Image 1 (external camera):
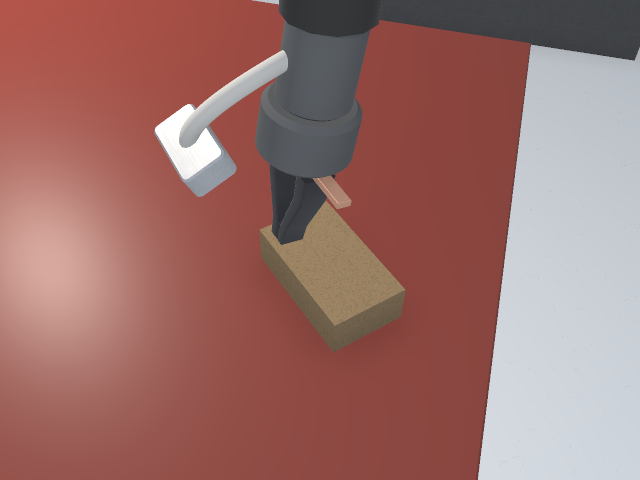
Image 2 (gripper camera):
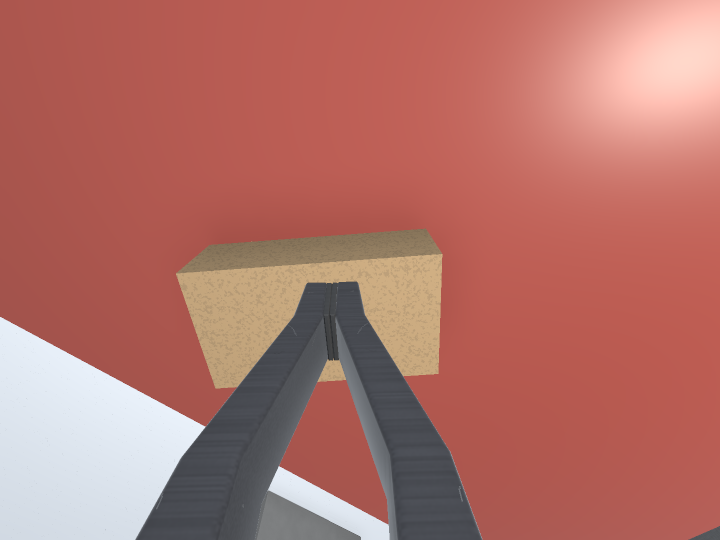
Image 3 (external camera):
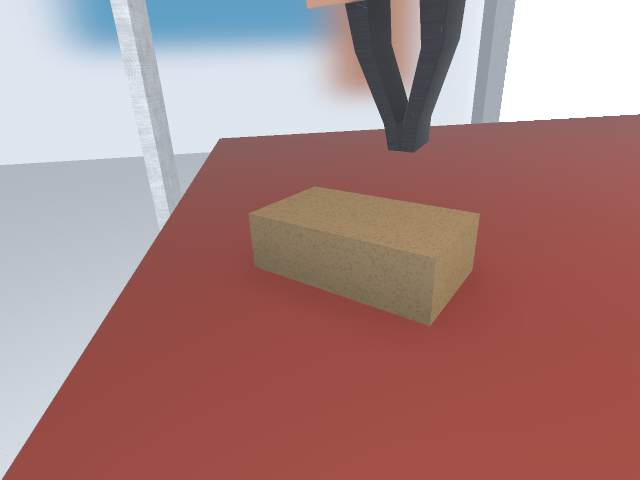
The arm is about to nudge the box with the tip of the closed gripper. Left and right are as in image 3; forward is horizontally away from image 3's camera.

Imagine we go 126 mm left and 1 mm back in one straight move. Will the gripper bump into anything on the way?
No.
